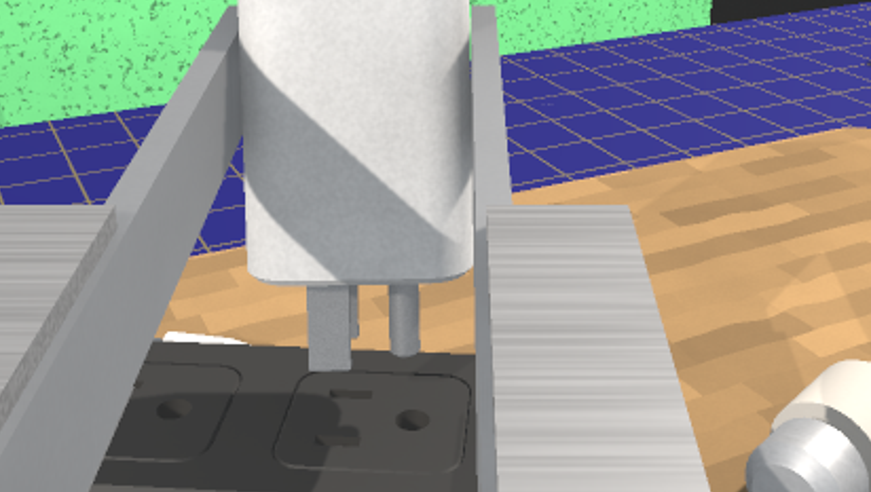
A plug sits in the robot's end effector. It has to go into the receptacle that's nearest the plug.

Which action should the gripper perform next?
Tilt the plug's top 9° closer to the camera, pivoting on its tip. Twist it 4° clockwise, as seen from its top. Shift the plug 1 mm right. Then slide it straight in.
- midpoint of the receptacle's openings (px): (375, 418)
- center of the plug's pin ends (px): (367, 353)
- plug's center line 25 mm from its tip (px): (363, 197)
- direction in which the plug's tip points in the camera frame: [0.02, 1.00, 0.09]
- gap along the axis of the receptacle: 11 mm
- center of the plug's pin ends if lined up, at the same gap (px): (374, 353)
